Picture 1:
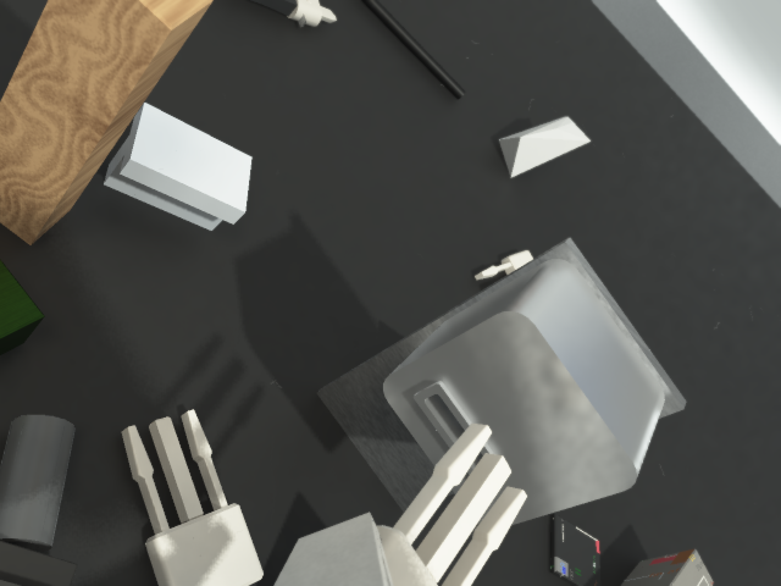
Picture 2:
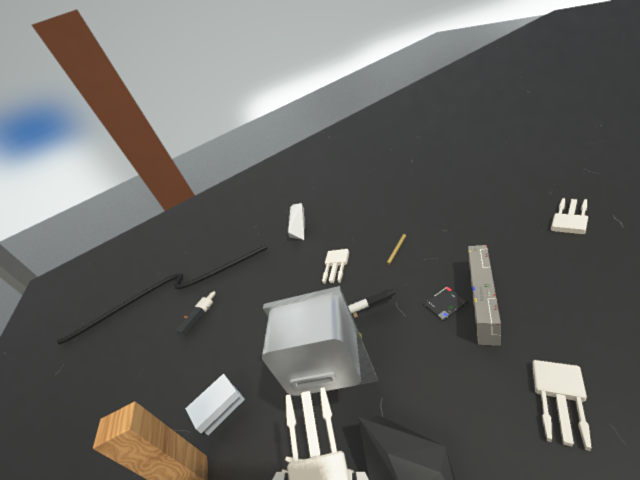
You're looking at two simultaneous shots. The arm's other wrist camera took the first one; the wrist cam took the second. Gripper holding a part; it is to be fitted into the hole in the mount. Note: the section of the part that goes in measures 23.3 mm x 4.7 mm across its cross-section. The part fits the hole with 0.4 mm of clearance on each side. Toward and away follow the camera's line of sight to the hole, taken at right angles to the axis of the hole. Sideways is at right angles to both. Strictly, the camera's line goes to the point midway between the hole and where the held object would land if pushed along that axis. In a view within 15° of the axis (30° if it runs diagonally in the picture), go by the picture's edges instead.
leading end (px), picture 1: (499, 460)
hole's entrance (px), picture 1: (458, 435)
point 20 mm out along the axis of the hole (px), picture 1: (421, 483)
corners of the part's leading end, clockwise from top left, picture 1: (470, 423), (487, 425), (527, 497), (510, 493)
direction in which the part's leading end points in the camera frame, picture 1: [0.59, -0.59, 0.56]
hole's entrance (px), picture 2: (313, 382)
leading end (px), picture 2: (305, 392)
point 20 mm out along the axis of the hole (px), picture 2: (313, 415)
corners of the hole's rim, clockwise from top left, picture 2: (294, 383), (331, 376), (333, 381), (297, 387)
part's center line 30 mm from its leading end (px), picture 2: (315, 458)
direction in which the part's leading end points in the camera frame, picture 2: [-0.19, -0.74, 0.64]
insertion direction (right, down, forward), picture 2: [0.00, -0.58, 0.81]
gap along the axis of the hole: 18 mm
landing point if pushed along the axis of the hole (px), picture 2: (306, 362)
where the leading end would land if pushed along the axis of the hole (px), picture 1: (527, 416)
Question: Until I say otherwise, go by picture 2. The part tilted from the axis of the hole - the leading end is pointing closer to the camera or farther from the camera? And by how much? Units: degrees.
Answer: closer, 13°
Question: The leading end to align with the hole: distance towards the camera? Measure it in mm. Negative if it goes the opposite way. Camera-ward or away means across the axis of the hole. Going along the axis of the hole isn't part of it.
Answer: -20
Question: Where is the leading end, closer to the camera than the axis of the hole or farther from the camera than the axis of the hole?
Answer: closer
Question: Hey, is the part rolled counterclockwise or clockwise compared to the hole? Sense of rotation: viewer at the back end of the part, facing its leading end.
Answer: clockwise
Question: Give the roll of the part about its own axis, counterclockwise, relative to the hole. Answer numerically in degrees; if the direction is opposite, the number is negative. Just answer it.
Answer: -18
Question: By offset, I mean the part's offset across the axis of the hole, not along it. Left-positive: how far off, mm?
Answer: 5 mm
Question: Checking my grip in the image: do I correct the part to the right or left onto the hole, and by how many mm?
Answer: Right, 5 mm
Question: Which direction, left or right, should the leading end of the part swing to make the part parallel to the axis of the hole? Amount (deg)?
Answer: right, 12°
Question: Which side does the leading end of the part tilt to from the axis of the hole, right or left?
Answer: left
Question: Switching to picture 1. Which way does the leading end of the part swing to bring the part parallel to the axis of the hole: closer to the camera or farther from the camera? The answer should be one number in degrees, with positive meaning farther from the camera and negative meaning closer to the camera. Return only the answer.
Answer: 18
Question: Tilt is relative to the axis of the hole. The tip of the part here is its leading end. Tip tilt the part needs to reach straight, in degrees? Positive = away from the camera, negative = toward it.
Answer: +18°
